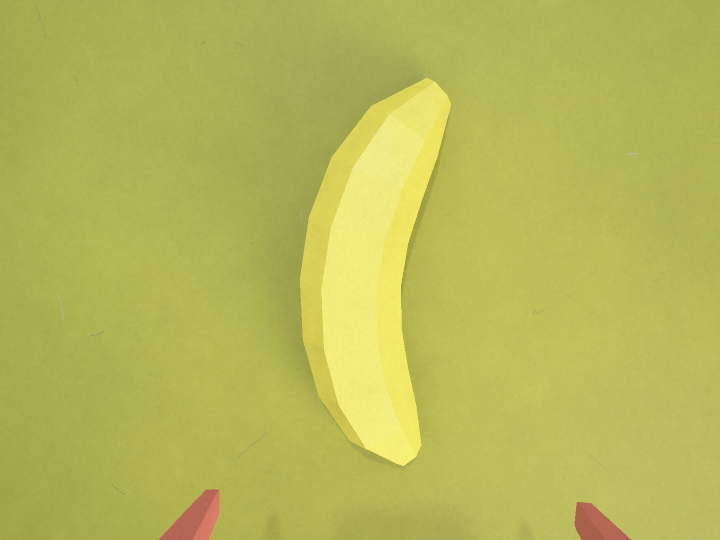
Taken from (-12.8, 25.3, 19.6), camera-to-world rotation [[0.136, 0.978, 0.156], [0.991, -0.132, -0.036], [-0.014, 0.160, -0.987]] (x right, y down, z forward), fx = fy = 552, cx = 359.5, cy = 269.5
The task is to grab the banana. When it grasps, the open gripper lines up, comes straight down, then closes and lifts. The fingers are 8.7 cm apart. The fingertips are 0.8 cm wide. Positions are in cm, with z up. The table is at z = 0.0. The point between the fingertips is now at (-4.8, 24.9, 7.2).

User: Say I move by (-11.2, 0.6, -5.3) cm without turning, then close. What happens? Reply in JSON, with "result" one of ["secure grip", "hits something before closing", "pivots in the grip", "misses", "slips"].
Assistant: {"result": "misses"}
